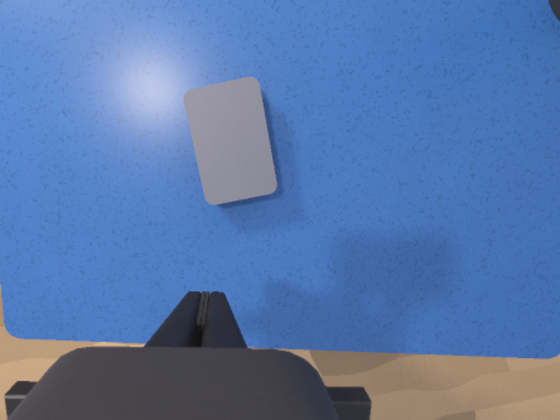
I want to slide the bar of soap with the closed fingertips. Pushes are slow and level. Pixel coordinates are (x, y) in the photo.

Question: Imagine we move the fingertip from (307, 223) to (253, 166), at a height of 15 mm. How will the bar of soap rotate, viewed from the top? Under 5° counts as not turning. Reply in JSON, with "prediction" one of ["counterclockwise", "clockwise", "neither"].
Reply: {"prediction": "neither"}
